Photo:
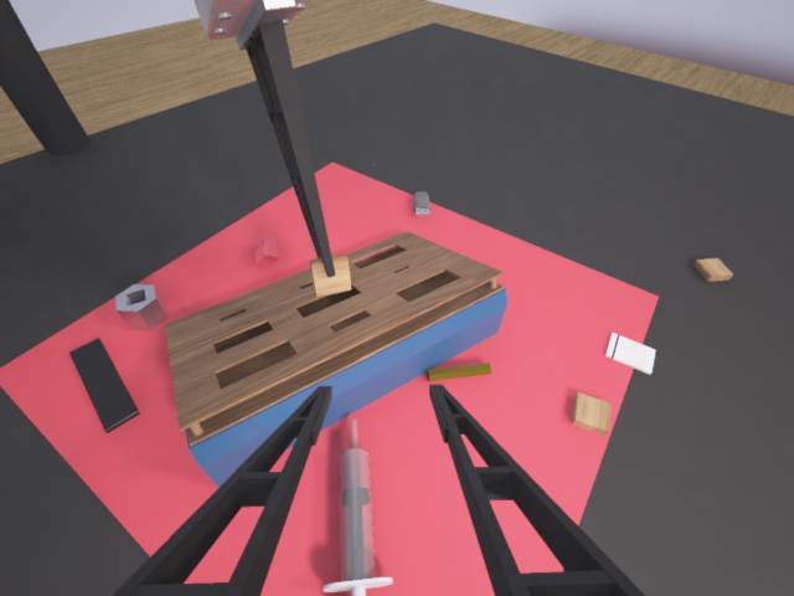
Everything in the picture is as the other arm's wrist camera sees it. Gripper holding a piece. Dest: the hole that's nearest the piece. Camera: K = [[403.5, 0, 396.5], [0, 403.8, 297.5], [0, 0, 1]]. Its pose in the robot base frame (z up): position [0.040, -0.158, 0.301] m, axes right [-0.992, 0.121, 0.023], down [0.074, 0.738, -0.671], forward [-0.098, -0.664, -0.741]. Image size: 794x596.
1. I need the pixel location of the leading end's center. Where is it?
(333, 292)
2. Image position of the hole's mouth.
(349, 320)
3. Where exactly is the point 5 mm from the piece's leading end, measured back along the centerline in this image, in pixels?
(332, 284)
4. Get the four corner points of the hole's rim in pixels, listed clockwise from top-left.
(327, 324), (363, 308), (371, 315), (334, 332)
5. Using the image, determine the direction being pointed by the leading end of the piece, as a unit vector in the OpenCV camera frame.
[0.05, 0.88, 0.48]
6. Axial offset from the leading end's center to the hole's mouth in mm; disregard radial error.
23.6 mm
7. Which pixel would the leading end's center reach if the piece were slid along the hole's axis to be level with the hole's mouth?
(342, 323)
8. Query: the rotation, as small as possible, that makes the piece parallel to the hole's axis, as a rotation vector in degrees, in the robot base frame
[0, 7, 2]
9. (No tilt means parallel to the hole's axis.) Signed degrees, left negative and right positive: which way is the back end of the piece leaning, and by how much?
+7°
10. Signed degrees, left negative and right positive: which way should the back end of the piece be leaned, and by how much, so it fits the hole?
-7°
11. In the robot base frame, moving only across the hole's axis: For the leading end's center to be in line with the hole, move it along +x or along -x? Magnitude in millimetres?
-x, 4.8 mm
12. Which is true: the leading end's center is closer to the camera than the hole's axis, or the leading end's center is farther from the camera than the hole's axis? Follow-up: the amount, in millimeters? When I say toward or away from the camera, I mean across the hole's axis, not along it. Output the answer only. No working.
Closer, 2.1 mm
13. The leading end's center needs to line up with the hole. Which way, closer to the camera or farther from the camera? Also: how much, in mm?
Farther, 2.1 mm
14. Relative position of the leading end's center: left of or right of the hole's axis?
Left
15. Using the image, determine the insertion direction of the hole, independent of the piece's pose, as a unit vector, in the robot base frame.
[-0.15, 0.32, -0.93]
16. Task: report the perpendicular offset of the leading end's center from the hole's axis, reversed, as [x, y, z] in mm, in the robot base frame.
[-4.8, -2.8, -0.2]
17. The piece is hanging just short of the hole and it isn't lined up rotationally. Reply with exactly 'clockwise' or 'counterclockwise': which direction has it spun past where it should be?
clockwise
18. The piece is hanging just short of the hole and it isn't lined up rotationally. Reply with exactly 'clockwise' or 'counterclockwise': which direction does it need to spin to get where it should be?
counterclockwise
